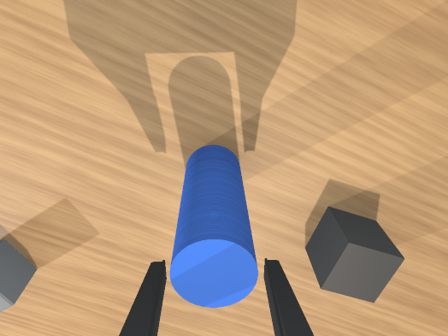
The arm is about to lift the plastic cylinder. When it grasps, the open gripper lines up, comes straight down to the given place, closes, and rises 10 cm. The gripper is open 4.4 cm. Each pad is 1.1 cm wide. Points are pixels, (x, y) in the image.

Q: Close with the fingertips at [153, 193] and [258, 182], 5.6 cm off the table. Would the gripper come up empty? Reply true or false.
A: true
